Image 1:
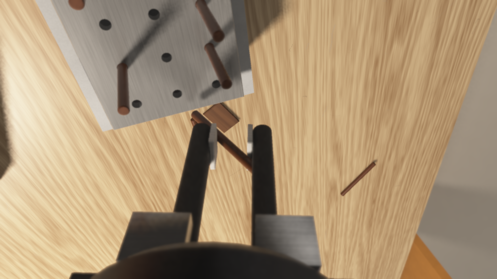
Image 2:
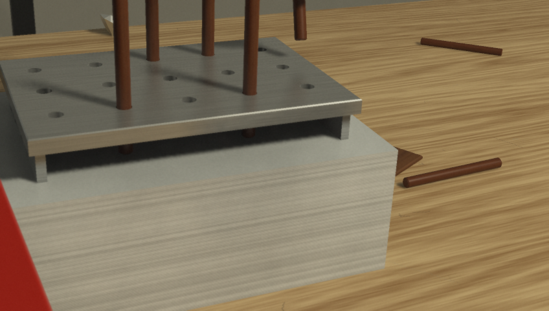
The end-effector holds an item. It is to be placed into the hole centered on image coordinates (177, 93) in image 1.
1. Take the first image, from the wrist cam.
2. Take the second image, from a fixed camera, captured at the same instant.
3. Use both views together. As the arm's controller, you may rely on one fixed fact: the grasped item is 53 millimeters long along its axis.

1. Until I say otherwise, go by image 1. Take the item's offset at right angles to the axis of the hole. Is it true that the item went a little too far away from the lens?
Yes
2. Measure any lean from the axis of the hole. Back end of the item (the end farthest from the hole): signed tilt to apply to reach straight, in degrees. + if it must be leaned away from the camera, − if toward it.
-4°
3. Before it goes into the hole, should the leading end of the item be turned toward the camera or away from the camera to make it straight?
away
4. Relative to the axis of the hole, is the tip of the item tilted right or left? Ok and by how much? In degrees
left, 21°
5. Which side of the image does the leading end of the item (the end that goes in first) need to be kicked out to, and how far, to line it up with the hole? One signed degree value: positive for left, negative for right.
-21°
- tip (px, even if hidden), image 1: (194, 113)
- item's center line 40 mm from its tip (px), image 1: (239, 155)
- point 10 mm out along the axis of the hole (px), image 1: (179, 104)
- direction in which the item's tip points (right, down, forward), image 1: [-0.61, -0.53, 0.59]
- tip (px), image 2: (300, 40)
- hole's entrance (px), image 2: (282, 66)
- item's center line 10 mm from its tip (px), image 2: (299, 13)
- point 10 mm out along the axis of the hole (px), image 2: (283, 40)
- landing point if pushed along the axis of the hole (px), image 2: (299, 59)
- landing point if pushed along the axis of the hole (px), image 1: (192, 106)
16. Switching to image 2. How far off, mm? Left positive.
-6.3 mm
